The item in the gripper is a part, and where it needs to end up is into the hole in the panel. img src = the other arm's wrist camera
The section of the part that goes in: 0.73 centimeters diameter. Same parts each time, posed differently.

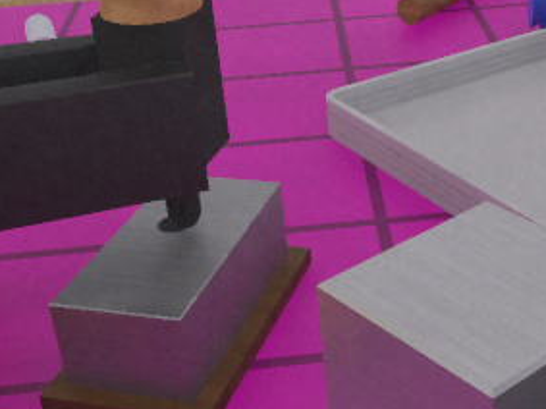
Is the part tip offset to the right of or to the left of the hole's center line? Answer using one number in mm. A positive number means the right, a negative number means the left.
2.5
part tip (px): (186, 222)
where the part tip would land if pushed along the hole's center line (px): (187, 229)

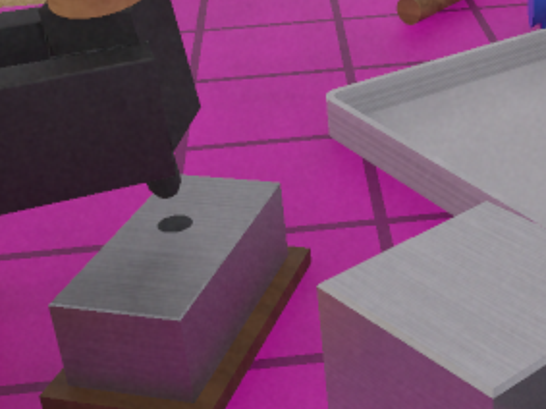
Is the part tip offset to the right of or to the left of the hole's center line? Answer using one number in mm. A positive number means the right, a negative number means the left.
-0.4
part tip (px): (167, 191)
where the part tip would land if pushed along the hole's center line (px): (173, 227)

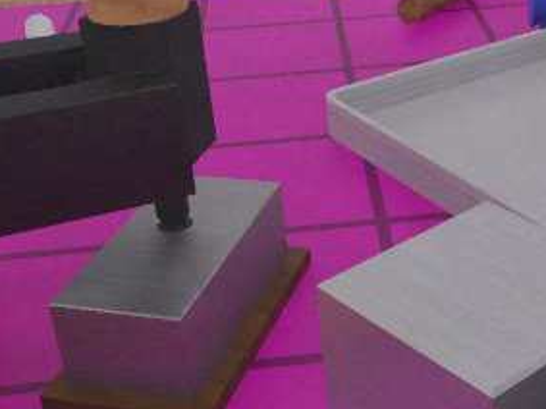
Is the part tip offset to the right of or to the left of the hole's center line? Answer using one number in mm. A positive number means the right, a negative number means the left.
0.0
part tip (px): (174, 222)
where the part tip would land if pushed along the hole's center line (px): (175, 223)

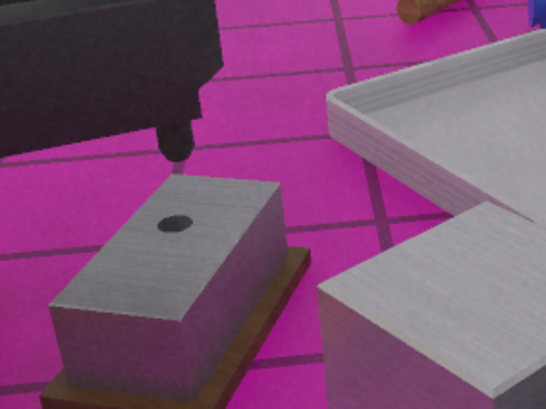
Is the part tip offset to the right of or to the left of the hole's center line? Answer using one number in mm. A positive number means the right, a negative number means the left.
3.0
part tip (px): (178, 156)
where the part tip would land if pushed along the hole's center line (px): (191, 238)

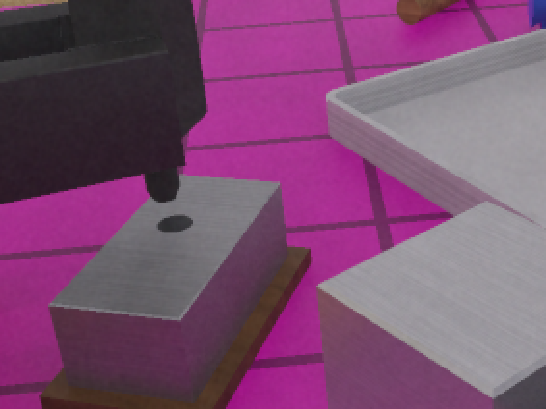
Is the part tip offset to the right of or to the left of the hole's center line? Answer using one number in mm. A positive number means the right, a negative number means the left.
-1.1
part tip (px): (165, 197)
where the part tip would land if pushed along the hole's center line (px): (170, 226)

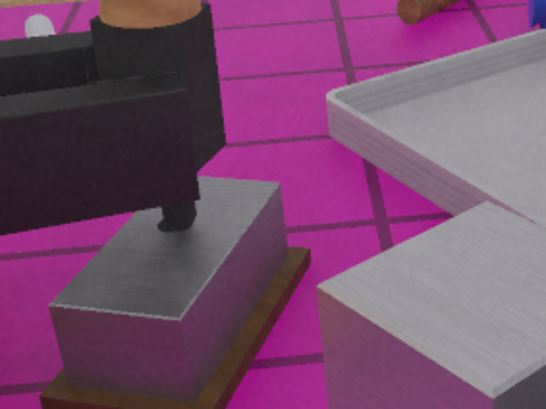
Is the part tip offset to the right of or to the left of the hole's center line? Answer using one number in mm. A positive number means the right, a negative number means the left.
1.3
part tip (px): (181, 225)
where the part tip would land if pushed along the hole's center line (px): (181, 226)

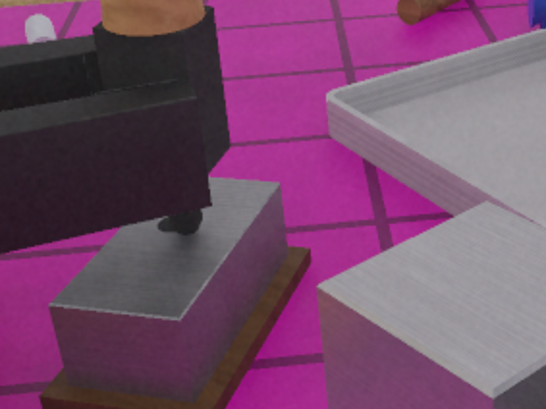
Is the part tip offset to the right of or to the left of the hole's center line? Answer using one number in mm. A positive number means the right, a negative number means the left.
2.5
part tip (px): (187, 229)
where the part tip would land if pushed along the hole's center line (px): (187, 230)

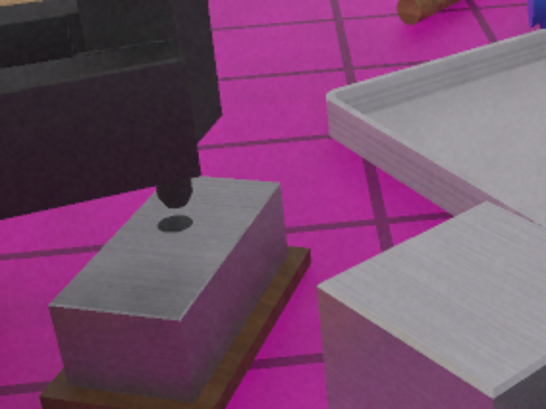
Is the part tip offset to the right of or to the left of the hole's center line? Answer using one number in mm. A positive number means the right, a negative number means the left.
1.1
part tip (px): (176, 202)
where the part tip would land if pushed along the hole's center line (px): (184, 247)
